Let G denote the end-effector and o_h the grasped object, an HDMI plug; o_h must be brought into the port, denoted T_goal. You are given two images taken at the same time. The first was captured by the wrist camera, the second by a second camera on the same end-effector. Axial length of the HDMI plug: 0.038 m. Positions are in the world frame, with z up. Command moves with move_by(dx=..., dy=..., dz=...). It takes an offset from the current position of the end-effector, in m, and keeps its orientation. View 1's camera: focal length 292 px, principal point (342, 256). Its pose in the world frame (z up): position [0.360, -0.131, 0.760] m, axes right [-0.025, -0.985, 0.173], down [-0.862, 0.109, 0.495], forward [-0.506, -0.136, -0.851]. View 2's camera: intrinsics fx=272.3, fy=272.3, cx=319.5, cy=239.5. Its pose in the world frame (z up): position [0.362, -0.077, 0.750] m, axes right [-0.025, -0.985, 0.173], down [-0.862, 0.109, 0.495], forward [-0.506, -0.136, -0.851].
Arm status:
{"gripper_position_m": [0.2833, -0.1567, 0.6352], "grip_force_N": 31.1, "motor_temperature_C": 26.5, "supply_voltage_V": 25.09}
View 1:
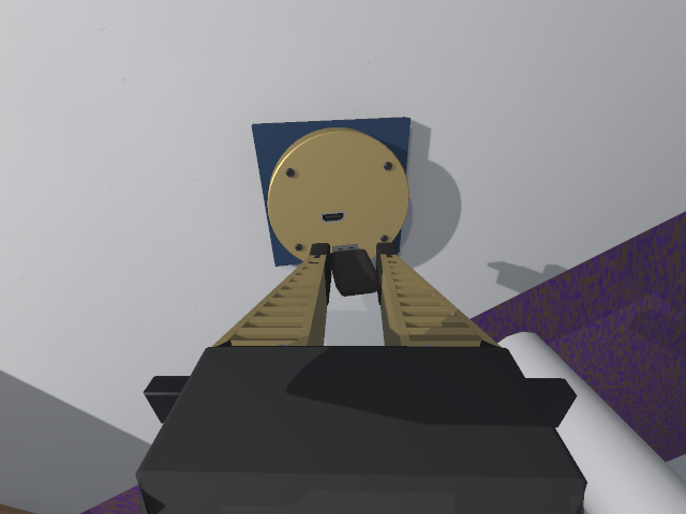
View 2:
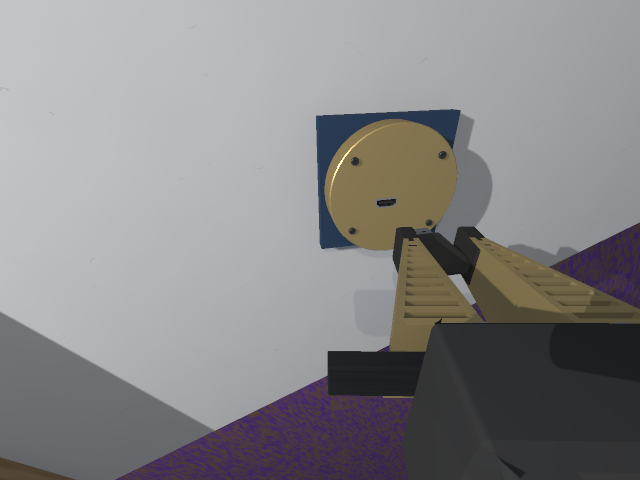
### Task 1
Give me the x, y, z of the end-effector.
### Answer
[0.2833, -0.1567, 0.6352]

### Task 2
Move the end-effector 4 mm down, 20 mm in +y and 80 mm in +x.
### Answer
move_by(dx=0.0800, dy=0.0200, dz=-0.0040)

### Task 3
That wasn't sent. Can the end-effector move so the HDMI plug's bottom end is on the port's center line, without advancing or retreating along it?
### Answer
move_by(dx=0.0001, dy=-0.0001, dz=0.0000)
